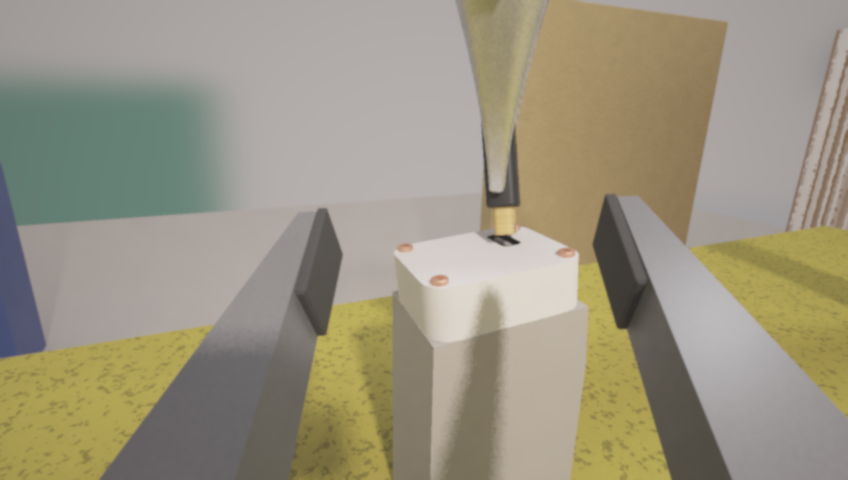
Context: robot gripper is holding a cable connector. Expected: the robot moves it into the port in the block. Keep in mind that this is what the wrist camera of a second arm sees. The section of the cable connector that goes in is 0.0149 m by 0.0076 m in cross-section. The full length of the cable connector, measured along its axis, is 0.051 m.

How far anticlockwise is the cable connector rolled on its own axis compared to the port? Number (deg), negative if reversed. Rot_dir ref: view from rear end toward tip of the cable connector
-34.5

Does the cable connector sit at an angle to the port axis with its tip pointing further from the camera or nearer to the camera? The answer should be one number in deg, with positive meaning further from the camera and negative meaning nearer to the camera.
-17.3

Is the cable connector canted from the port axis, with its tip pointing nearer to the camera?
Yes
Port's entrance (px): (503, 239)
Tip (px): (505, 234)
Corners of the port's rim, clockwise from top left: (485, 236), (502, 233), (522, 243), (504, 246)
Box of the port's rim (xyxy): [485, 233, 522, 246]
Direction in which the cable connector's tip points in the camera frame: [0.07, 1.00, 0.02]
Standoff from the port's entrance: 3.5 mm
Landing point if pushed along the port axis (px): (506, 242)
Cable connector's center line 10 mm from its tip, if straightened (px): (505, 210)
